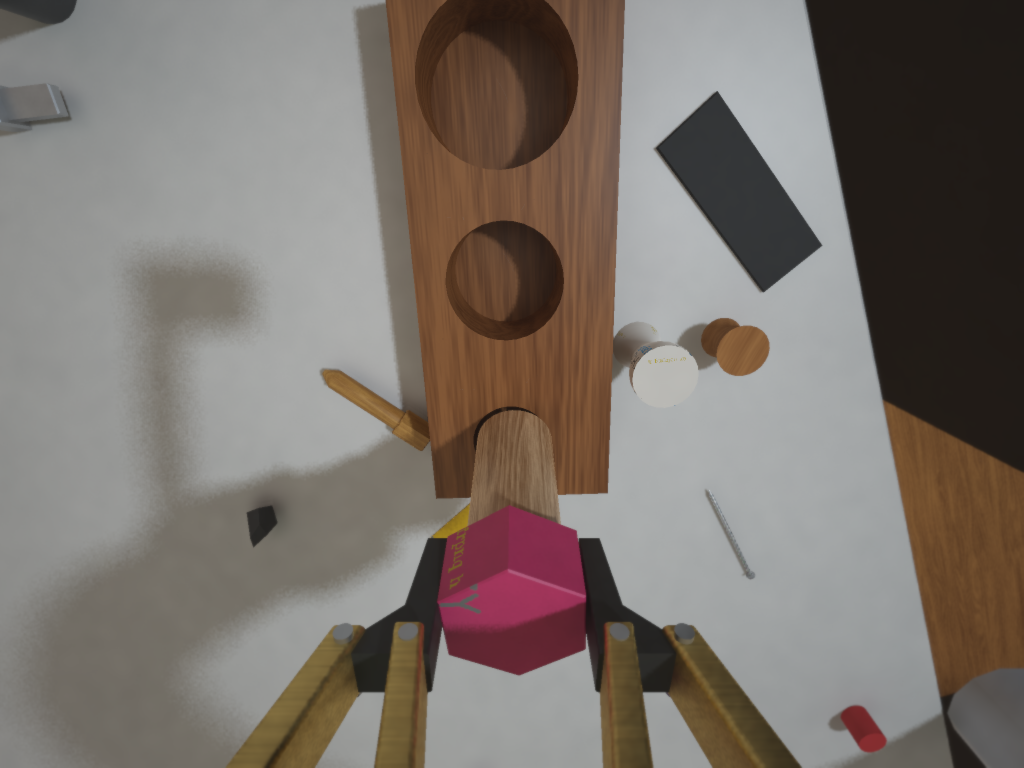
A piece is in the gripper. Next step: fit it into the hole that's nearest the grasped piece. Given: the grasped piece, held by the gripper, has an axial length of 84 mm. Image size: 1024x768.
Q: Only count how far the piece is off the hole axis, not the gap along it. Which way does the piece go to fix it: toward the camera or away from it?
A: Away from the camera, 1.1 mm.

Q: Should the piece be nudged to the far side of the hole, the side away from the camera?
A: Yes

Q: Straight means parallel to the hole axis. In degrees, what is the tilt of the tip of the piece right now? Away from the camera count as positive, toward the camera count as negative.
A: -9.2°

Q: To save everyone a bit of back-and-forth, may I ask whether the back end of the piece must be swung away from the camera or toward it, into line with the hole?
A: Toward

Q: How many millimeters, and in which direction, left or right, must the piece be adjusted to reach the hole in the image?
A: 1.4 mm, left

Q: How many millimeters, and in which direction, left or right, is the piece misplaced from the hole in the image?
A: 1.4 mm, right
